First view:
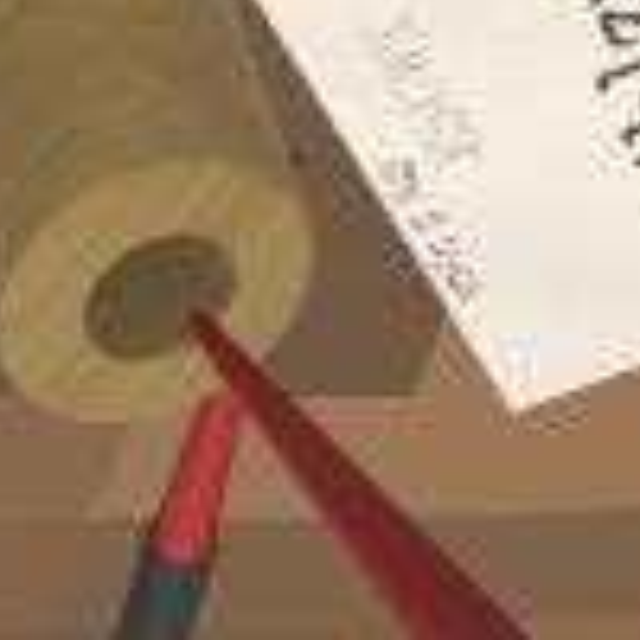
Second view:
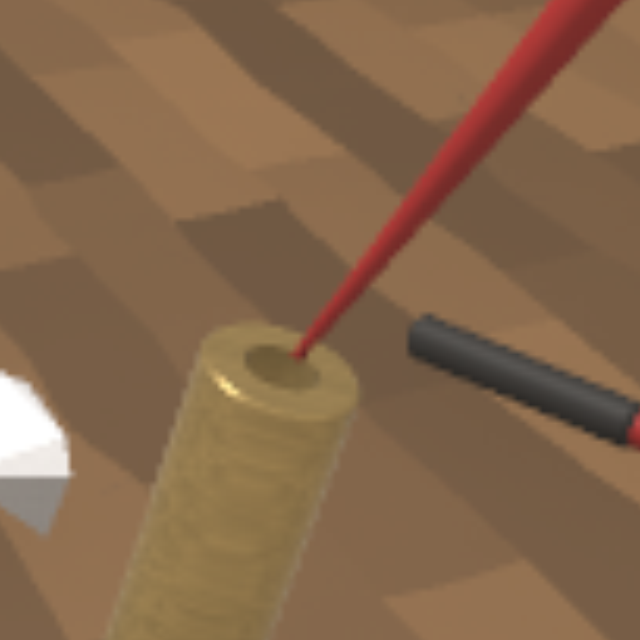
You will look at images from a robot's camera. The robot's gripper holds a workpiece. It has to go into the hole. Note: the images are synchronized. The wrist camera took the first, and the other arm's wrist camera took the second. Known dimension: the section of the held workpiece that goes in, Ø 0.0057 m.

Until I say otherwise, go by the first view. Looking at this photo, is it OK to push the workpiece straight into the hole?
Not yet. Tilt the workpiece's tail end 14 degrees to the left and 11 degrees further from the camera, pivoting on its leading end. Move the workpiece 0.0012 m to the left. Then slide it straight in.
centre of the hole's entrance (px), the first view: (161, 298)
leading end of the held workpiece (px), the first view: (196, 322)
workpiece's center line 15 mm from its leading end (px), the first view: (344, 496)
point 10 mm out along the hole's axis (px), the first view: (210, 467)
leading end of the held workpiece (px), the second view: (296, 357)
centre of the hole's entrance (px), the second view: (282, 367)
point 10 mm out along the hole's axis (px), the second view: (314, 276)
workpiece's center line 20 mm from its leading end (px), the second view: (426, 197)
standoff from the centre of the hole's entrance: 0.0020 m
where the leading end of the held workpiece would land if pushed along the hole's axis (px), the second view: (289, 375)
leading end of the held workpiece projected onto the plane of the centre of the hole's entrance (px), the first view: (187, 292)
